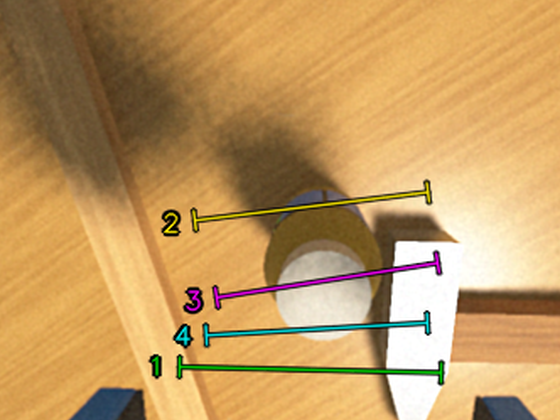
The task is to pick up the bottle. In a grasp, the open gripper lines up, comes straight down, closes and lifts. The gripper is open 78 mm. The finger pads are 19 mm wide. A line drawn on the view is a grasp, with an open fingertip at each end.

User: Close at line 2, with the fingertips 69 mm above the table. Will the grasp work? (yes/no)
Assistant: no
